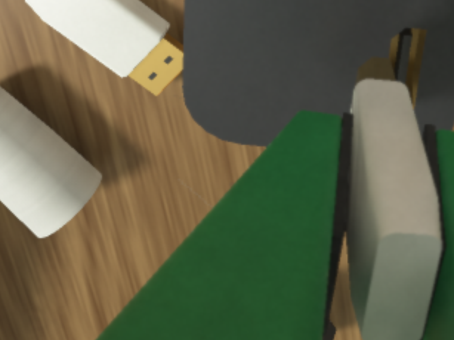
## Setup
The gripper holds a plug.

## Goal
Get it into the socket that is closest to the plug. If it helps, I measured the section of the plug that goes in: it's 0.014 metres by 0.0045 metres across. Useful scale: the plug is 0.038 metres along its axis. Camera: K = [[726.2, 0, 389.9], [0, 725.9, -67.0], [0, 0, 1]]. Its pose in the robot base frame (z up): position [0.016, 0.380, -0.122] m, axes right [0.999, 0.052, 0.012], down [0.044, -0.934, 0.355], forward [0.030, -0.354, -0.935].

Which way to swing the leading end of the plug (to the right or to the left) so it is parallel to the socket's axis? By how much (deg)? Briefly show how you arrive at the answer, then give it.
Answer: Leading end at (367, 97)
30 mm back along its center line: (391, 236)
If it were straight, that would be at (363, 249)
The difference has a component of 28.4 px to the right
At about 8.94 px/mm, that's 28.4 / 8.94 = 3.2 mm
Its tail end leans asin(3.2 / 30) = 6° that way, so its leading end points to the left
So: 6° right
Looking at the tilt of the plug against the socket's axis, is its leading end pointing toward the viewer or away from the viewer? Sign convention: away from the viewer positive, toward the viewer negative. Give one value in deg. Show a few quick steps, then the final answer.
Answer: Leading end at (367, 97)
30 mm back along its center line: (391, 236)
If it were straight, that would be at (363, 249)
The difference has a component of 10.8 px toward the viewer
At about 7.0 px/mm, that's 10.8 / 7.0 = 1.5 mm
Its tail end leans asin(1.5 / 30) = 3° that way, so its leading end points away from the viewer
So: 3
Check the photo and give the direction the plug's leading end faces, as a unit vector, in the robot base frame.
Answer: [-0.10, -0.06, -0.99]
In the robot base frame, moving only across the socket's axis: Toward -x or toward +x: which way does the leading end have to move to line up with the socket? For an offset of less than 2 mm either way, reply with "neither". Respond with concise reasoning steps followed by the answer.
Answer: Move to the right ≈ 5.6 mm, along [1.00, 0.06, 0.00]
Move away from the viewer ≈ -0.6 mm, along [0.06, -1.00, 0.00]
x: 5.6 × 1.0 + -0.6 × 0.06 = 5.6 mm
So: +x
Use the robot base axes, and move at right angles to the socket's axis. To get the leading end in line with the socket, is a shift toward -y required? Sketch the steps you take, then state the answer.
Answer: Move to the right ≈ 5.6 mm, along [1.00, 0.06, 0.00]
Move away from the viewer ≈ -0.6 mm, along [0.06, -1.00, 0.00]
y: 5.6 × 0.06 + -0.6 × -1.0 = 0.9 mm
So: No
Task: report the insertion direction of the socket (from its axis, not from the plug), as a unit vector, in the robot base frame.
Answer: [0.00, 0.00, -1.00]
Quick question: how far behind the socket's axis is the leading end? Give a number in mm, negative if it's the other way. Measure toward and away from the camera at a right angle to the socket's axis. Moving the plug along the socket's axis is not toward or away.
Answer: 0.6
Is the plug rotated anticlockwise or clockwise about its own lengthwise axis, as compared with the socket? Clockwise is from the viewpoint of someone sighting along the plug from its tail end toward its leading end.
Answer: Clockwise
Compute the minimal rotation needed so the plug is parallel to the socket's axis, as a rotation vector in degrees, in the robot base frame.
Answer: [3, -6, 0]
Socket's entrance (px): (403, 68)
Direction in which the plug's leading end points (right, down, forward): [-0.12, -0.30, 0.95]
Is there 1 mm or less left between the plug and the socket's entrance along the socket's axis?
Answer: No
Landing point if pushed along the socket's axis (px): (368, 72)
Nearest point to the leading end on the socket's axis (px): (405, 93)
